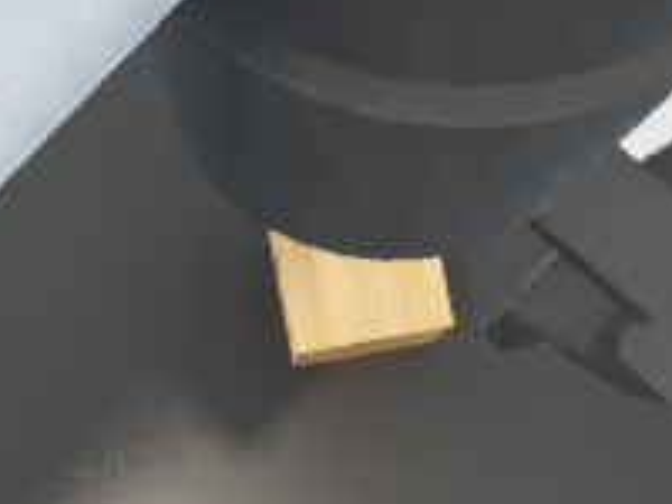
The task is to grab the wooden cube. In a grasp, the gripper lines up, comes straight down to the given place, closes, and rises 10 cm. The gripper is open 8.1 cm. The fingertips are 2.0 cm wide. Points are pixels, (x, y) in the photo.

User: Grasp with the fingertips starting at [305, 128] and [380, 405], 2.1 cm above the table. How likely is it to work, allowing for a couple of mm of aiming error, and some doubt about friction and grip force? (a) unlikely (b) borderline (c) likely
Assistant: c
